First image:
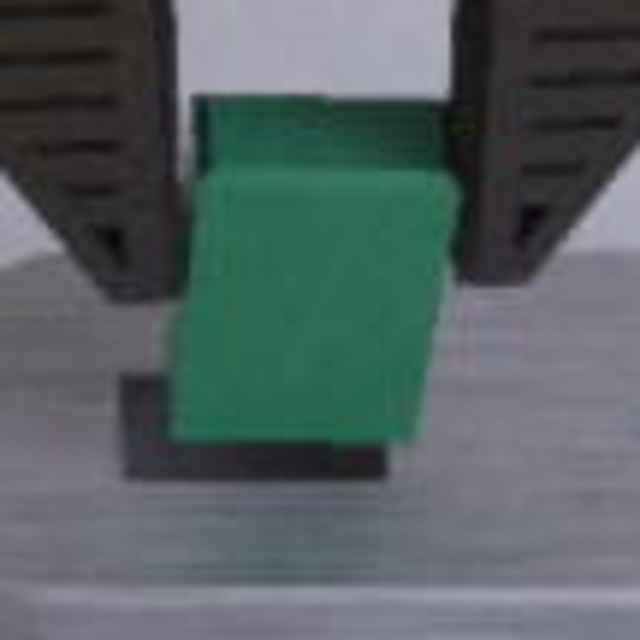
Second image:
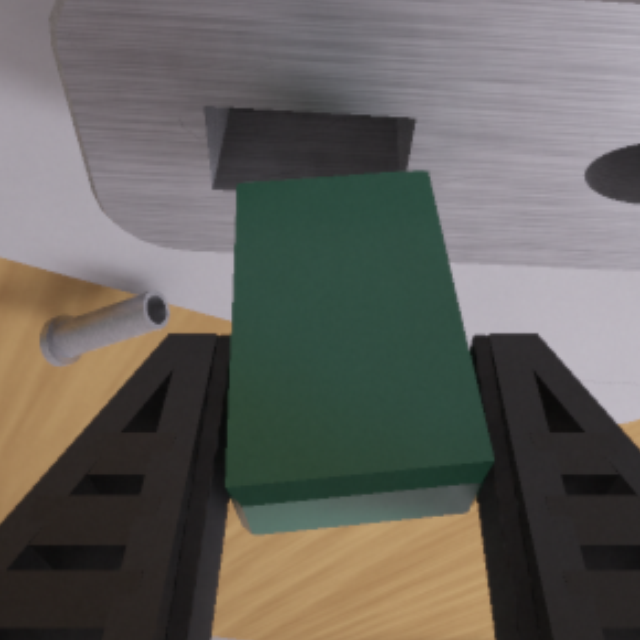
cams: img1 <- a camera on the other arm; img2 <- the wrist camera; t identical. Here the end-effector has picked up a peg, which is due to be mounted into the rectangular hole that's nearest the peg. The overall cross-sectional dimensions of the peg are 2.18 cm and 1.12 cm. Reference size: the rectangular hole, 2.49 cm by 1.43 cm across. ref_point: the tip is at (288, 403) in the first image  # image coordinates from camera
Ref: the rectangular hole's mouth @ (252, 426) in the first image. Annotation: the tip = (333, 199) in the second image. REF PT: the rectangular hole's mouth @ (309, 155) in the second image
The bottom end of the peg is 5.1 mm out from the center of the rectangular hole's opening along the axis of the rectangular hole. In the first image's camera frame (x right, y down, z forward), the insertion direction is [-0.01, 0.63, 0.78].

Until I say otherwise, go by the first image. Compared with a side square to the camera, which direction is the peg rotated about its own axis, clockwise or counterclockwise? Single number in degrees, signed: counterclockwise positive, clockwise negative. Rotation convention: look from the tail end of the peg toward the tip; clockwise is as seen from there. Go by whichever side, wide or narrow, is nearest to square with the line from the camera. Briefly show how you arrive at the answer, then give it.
Across its tip, its midline runs from (181, 402) to (394, 405)
Square to the camera, that would run from (181, 388) to (394, 418)
So it's rolled about 10° counterclockwise
Final answer: +10
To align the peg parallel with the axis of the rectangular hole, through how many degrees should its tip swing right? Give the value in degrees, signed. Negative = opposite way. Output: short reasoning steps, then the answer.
Tip at (288, 403)
30 mm back along its center line: (321, 165)
If it were straight, that would be at (286, 150)
The difference has a component of 34.9 px right
At about 11.89 px/mm, that's 34.9 / 11.89 = 2.9 mm
Its tail end leans asin(2.9 / 30) = 6° that way, so its tip points left
Final answer: +6
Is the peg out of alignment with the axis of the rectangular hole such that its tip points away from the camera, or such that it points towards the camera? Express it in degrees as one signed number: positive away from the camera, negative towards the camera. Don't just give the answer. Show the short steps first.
Tip at (288, 403)
30 mm back along its center line: (321, 165)
If it were straight, that would be at (286, 150)
The difference has a component of 14.0 px towards the camera
At about 7.8 px/mm, that's 14.0 / 7.8 = 1.8 mm
Its tail end leans asin(1.8 / 30) = 3° that way, so its tip points away from the camera
Final answer: +3
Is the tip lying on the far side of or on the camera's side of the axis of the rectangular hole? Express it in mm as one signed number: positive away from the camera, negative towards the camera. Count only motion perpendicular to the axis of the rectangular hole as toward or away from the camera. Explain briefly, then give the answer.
The first image: tip at (288, 403), rectangular hole at (252, 426)
The second image: tip at (333, 199), rectangular hole at (309, 155)
Let g be the gap along the axis, d the offset away from the first image's camera, and s the offset to the right in the first image
s ≈ 3.3 mm
In the first image it looks 2.0 mm out along the axis: 0.71 g + 0.7 d = 2.0
In the second image it looks 5.1 mm out along the axis: 0.7 g - 0.72 d - 0.02 s = 5.1
Solving: g = 5.1 mm, d = -2.3 mm
Final answer: -2.3
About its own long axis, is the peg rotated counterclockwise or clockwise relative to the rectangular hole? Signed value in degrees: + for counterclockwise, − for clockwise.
+4
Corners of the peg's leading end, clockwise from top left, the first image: (178, 366), (390, 369), (398, 441), (183, 438)
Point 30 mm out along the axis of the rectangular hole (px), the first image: (248, 178)
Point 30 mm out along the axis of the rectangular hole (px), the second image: (292, 386)
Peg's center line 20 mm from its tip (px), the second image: (348, 356)
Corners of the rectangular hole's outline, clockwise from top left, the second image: (203, 105), (416, 117), (401, 199), (212, 189)
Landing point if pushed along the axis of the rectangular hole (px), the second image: (334, 169)
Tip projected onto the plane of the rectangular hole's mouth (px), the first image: (288, 443)
